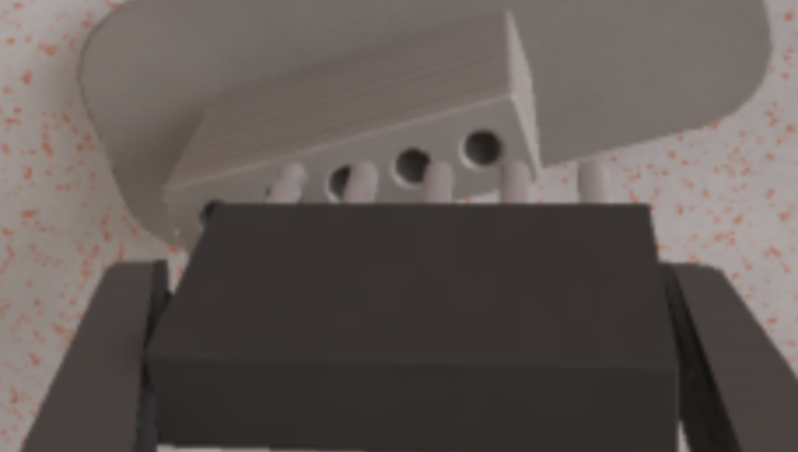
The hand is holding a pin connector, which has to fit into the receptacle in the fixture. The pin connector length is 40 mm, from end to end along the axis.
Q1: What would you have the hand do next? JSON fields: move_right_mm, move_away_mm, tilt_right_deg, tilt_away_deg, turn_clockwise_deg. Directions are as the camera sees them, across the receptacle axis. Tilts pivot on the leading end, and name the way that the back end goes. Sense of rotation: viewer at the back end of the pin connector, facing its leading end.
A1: {"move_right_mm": -9.8, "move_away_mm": 6.3, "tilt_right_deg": 1, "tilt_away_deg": -3, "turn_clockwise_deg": -14}

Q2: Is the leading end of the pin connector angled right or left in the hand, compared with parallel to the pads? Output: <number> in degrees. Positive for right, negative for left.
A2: 10.4

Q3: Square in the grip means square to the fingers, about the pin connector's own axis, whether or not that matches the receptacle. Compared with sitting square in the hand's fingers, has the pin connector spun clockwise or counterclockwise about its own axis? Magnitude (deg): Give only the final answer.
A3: Counterclockwise, 6.1°

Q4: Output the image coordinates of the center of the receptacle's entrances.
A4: [346, 185]

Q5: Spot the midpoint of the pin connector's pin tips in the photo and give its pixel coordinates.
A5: [439, 174]

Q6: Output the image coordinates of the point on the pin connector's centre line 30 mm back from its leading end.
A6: [415, 336]

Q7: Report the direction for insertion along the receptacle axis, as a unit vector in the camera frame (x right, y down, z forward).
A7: [0.14, -0.27, 0.95]

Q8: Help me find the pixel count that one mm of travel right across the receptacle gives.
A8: 8.8

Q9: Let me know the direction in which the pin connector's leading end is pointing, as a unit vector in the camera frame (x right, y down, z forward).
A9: [0.17, -0.31, 0.93]

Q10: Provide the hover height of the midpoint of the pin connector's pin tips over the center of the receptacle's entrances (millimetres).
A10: 6.2 mm

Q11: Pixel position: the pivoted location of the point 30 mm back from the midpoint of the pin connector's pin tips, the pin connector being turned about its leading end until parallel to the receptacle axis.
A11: [426, 322]

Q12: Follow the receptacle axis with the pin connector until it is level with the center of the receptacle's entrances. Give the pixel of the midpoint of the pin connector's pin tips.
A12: [440, 151]
